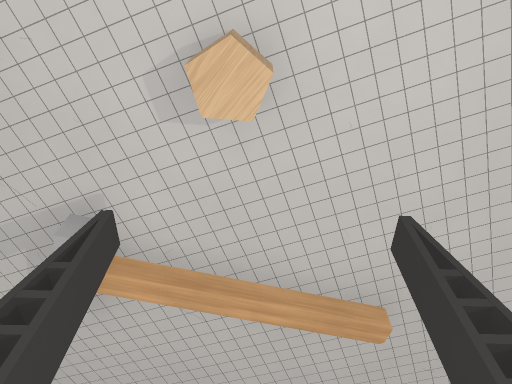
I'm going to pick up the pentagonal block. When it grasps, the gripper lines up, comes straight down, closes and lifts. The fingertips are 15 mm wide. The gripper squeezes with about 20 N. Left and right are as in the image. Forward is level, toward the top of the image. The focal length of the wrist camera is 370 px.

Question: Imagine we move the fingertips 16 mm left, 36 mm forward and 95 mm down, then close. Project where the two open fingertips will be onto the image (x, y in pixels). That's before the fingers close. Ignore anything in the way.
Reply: (134, 62) and (320, 65)

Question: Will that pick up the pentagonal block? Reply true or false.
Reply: true

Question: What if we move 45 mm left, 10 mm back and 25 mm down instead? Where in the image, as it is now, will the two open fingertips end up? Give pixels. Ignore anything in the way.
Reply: (34, 211) and (263, 215)

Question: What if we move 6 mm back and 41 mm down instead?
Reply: (149, 183) and (363, 187)
